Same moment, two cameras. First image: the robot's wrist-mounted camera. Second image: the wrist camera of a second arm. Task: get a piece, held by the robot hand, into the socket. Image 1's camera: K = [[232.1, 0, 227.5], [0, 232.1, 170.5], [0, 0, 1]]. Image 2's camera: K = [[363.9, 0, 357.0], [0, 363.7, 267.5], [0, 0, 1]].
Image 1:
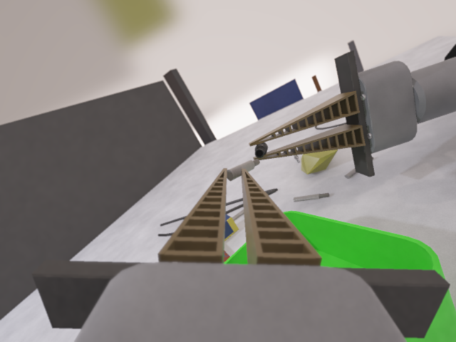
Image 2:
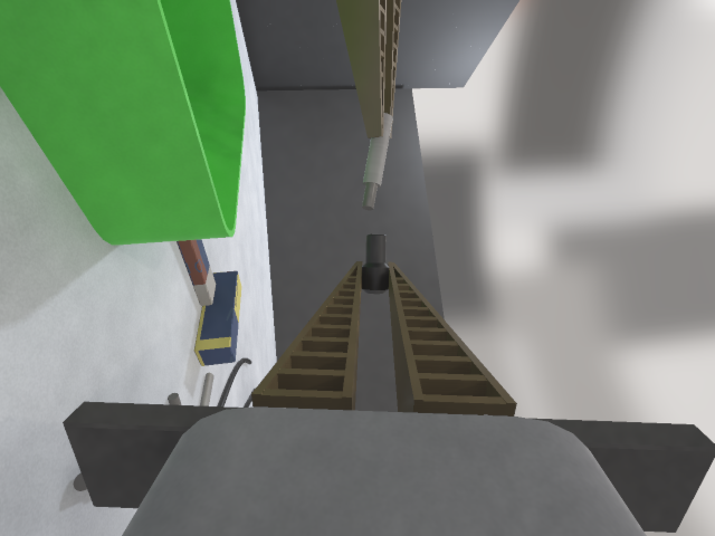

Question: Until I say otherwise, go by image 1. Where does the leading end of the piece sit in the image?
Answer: (257, 161)
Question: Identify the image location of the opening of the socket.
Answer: (259, 153)
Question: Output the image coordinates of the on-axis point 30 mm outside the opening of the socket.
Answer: (255, 163)
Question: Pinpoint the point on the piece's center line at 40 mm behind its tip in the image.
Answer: (232, 174)
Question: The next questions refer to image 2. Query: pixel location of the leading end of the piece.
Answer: (367, 208)
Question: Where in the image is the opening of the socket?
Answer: (376, 234)
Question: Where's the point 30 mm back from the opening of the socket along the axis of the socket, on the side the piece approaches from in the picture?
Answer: (378, 160)
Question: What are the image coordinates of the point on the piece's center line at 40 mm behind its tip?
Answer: (382, 123)
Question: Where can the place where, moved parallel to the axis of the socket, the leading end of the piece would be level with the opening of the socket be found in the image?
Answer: (366, 234)
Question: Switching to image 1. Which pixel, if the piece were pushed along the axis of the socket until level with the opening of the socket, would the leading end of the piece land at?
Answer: (258, 158)
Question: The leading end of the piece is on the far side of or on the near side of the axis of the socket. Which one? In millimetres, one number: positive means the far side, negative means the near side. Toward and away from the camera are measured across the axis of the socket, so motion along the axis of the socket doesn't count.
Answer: 4.1
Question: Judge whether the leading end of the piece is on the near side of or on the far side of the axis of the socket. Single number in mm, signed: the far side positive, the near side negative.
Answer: 4.1
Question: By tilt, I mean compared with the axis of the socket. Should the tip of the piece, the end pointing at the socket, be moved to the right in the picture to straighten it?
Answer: No
